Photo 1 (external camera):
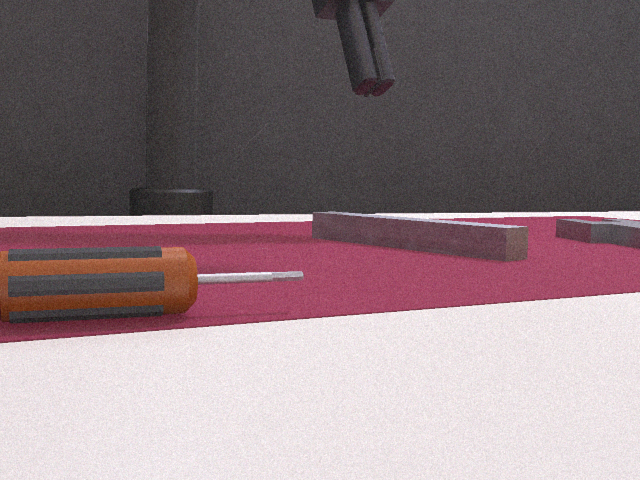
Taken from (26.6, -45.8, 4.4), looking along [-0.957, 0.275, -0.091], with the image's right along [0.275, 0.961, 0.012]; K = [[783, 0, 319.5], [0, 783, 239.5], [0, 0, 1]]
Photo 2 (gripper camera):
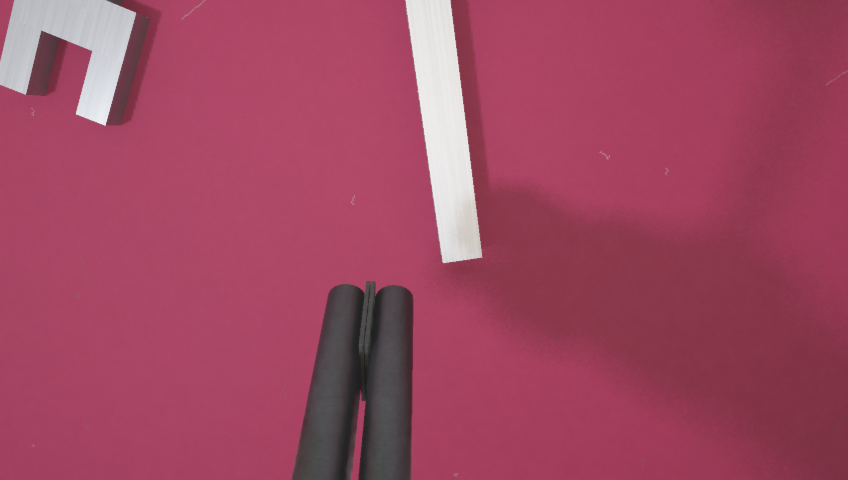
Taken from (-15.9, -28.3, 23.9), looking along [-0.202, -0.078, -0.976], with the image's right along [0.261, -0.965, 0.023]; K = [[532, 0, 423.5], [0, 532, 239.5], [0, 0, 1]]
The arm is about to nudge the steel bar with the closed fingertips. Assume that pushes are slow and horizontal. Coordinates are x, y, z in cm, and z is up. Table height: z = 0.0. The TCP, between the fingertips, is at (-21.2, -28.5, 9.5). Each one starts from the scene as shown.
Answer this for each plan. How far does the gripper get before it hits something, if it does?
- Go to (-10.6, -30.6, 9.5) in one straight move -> All the way
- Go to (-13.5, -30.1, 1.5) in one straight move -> About 10.5 cm
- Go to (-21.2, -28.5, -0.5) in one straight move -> About 9.1 cm
